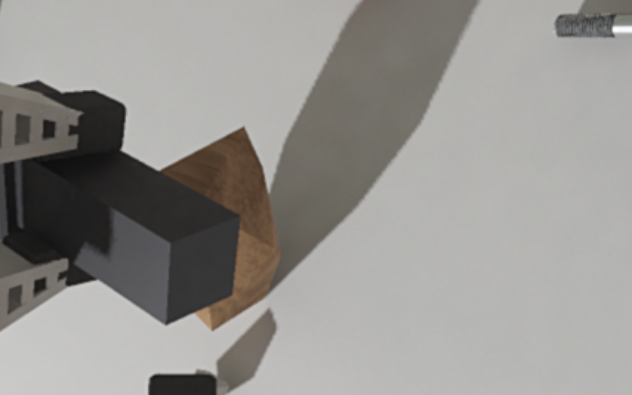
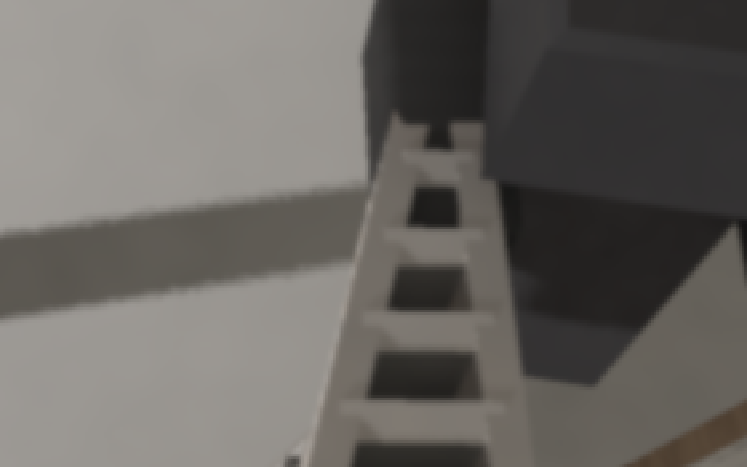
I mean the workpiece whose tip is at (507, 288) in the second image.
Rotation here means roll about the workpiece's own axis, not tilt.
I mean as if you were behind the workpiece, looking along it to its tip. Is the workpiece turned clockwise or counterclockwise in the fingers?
clockwise
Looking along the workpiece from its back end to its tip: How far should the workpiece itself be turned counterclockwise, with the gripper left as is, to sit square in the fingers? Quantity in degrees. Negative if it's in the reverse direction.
7.5
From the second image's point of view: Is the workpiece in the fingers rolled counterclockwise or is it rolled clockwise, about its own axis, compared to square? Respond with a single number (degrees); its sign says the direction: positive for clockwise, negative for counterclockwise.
7.5
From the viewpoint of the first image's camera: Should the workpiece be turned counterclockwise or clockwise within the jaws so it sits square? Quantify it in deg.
clockwise, 7.5°
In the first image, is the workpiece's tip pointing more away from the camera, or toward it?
toward
